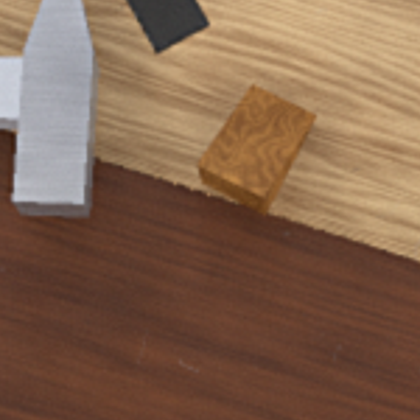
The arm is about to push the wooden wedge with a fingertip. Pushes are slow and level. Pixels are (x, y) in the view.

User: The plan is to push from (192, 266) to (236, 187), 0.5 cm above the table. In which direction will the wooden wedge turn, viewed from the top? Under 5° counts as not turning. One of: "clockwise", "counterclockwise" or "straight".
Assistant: straight
